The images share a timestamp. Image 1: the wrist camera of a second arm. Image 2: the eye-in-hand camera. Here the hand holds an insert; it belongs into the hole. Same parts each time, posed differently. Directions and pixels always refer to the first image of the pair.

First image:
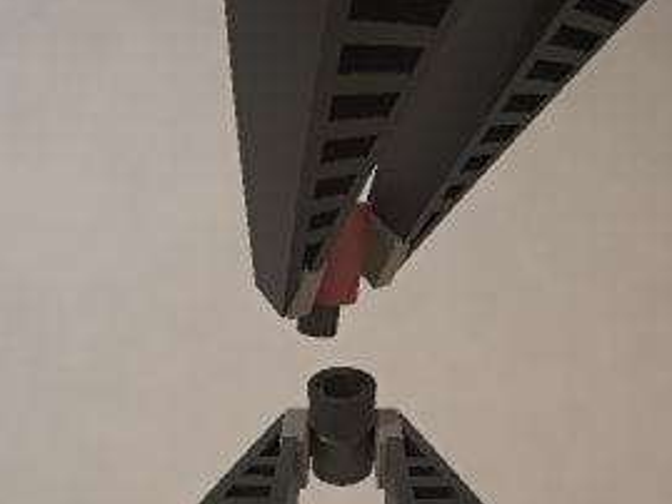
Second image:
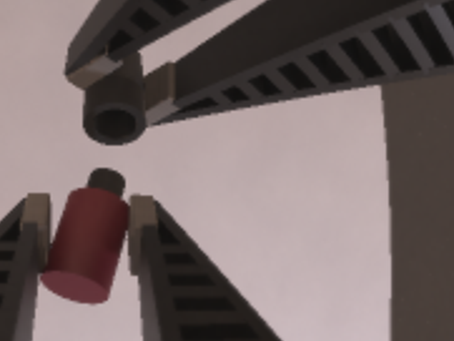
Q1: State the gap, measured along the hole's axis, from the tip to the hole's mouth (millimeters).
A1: 9.0

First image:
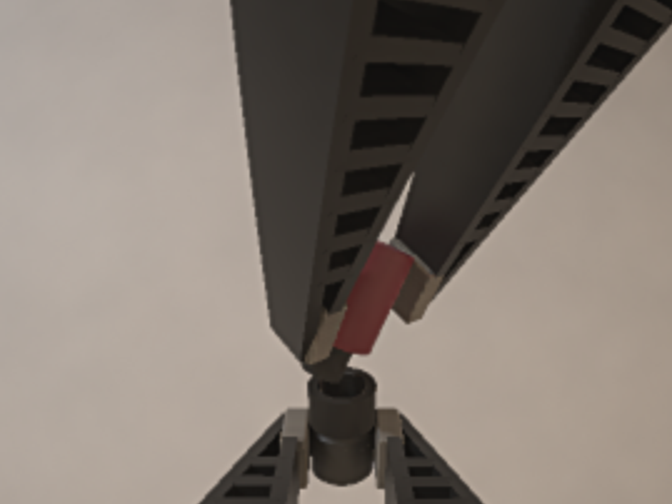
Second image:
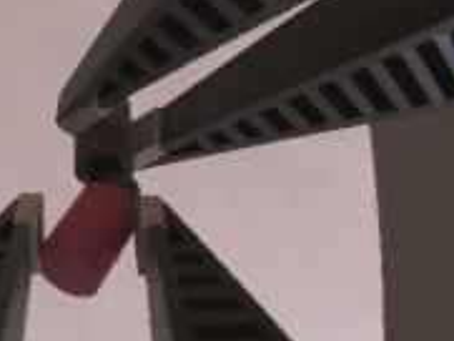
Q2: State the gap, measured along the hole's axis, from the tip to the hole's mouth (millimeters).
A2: 4.6

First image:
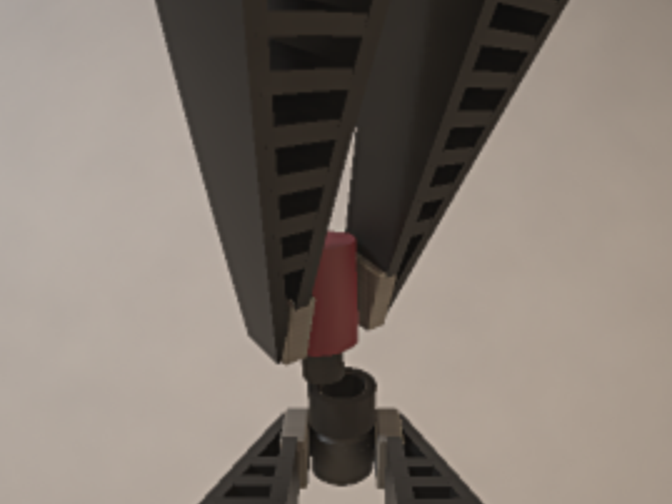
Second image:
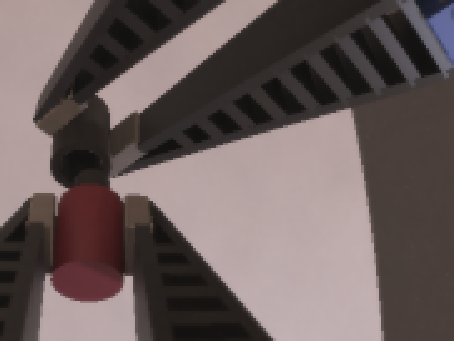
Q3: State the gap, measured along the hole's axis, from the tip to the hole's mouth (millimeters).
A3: 2.4

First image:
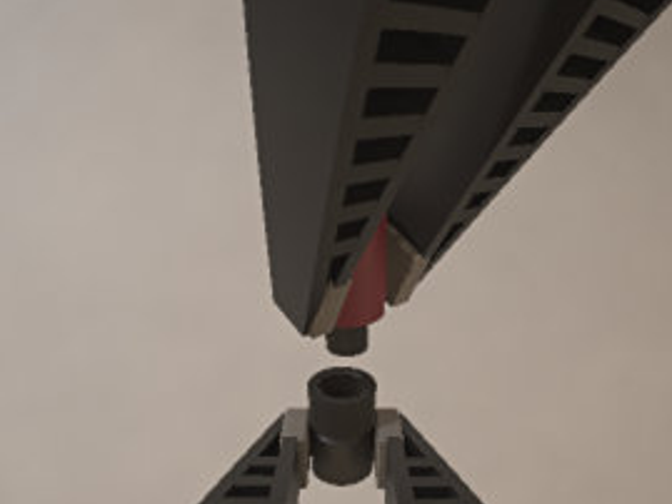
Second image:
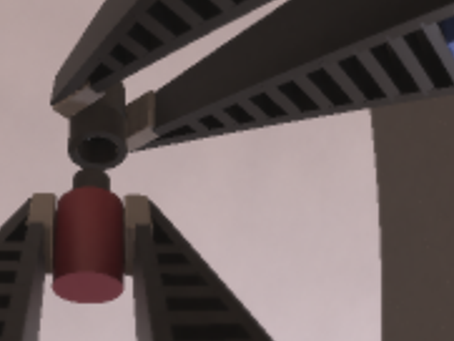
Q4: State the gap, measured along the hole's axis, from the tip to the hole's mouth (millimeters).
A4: 9.3

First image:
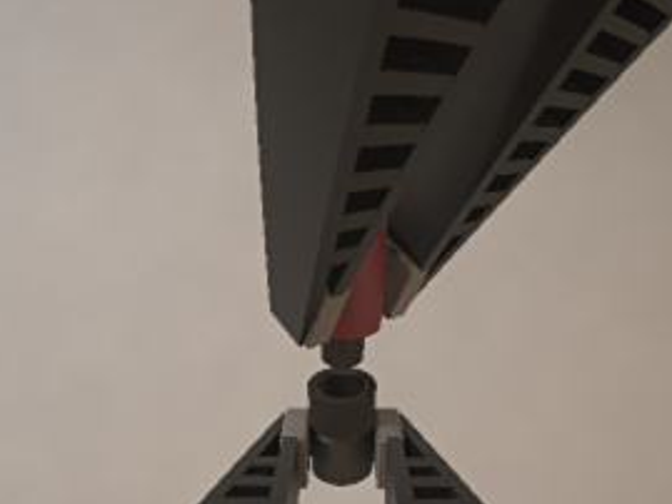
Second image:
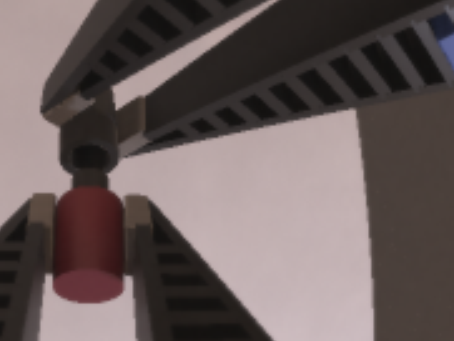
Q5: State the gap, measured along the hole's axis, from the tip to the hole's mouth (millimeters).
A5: 7.1
